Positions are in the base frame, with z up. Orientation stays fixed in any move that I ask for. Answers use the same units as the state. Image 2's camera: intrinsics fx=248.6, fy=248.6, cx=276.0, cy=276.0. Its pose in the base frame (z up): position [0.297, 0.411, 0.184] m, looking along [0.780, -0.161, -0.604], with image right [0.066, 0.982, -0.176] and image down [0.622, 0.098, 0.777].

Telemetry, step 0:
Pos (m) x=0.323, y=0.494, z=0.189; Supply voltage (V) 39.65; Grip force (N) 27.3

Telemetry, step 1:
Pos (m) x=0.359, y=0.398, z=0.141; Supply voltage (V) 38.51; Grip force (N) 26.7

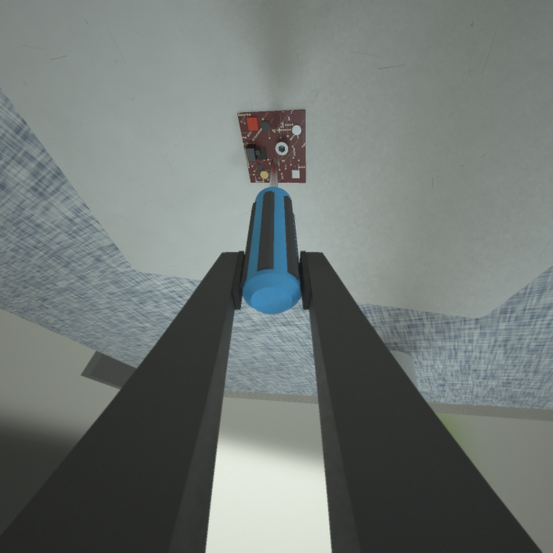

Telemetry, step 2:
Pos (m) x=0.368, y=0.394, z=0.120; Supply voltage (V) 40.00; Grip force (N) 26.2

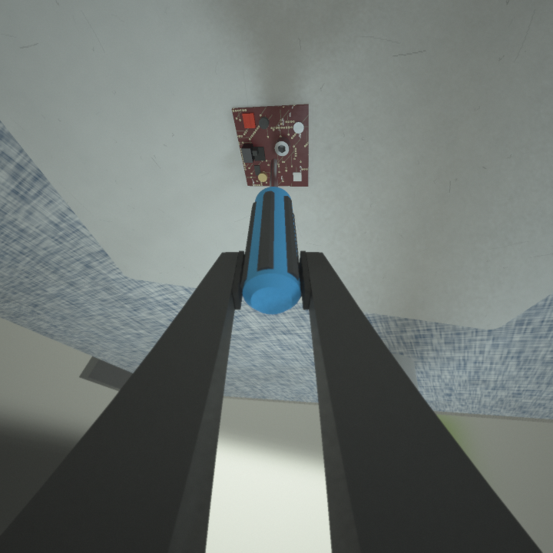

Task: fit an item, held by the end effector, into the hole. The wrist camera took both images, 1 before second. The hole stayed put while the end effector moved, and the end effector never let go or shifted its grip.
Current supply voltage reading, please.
40.00 V
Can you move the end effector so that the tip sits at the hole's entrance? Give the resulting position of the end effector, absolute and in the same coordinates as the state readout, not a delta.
x=0.360, y=0.399, z=0.117
